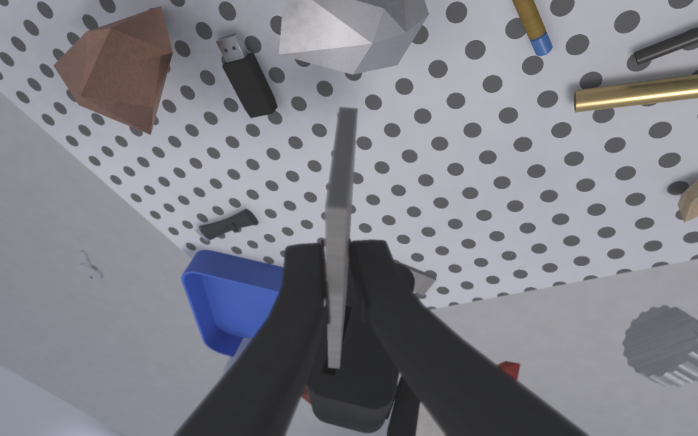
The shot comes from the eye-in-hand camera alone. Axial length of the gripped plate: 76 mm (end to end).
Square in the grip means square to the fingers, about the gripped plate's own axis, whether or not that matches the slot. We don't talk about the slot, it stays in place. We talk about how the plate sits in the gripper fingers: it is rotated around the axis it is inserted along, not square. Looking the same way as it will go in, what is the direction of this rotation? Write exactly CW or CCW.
CW

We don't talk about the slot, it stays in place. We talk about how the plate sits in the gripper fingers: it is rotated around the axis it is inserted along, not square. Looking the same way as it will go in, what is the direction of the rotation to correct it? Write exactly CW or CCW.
CCW

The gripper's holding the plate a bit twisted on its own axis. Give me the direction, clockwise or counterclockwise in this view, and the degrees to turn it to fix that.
Counterclockwise, 9.8°

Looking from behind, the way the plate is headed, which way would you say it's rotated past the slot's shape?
Counterclockwise.

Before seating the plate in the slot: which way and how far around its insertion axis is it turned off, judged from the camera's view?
counterclockwise 8.9°

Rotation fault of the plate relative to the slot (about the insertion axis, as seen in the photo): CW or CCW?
CCW
